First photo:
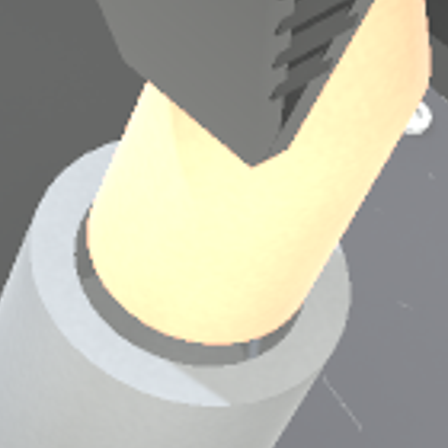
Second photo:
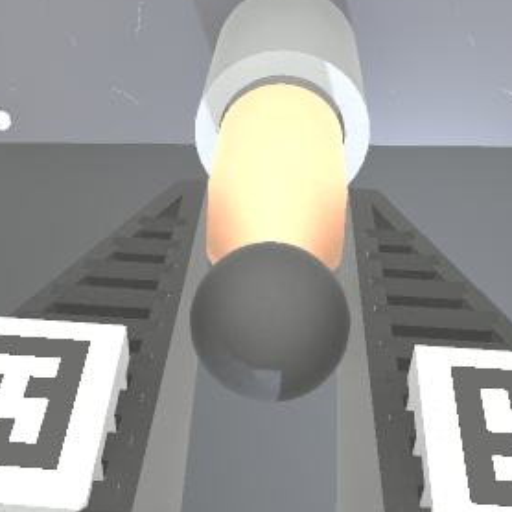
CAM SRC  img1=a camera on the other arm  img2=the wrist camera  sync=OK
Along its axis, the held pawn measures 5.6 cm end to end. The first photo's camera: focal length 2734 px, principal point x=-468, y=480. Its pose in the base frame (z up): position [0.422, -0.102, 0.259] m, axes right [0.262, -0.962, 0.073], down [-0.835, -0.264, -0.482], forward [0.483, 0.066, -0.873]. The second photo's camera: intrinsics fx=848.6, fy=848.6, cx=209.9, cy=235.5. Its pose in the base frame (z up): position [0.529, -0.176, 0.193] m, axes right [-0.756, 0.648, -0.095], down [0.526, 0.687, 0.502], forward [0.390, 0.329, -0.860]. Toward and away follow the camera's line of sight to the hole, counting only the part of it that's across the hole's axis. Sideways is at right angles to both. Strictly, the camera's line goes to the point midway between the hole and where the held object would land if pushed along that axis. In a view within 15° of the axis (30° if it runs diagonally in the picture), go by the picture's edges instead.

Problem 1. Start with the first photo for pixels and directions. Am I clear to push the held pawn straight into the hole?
Yes. It's lined up and straight, so guide it straight in.
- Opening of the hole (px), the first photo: x=190, y=266
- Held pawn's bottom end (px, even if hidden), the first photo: x=198, y=250
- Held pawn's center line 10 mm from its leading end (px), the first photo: x=233, y=182
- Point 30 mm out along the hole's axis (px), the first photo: x=302, y=47
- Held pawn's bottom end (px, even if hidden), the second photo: x=280, y=141
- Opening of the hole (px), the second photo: x=281, y=135
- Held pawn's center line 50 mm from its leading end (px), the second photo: x=268, y=334
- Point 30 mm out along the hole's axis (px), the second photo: x=276, y=229
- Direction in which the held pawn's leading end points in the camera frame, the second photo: [0.09, -0.50, 0.86]
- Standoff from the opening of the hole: 2 mm
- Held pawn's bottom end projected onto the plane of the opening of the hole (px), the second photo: x=280, y=135
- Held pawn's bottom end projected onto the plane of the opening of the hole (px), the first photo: x=190, y=265
